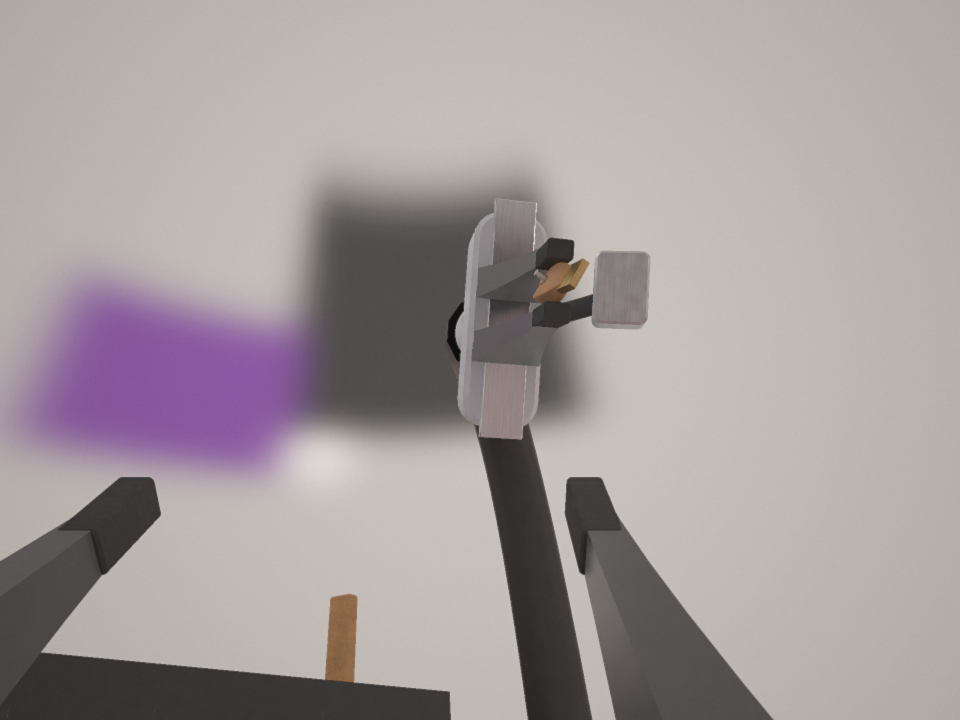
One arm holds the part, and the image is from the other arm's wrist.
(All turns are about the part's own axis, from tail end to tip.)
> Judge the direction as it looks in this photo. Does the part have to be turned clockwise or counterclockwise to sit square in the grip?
Counterclockwise
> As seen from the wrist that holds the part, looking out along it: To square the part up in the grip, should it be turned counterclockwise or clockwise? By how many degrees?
Clockwise, 27°
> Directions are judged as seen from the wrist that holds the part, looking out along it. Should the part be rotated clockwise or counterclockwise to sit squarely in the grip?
Clockwise
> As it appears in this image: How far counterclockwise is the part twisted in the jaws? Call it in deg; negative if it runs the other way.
-27
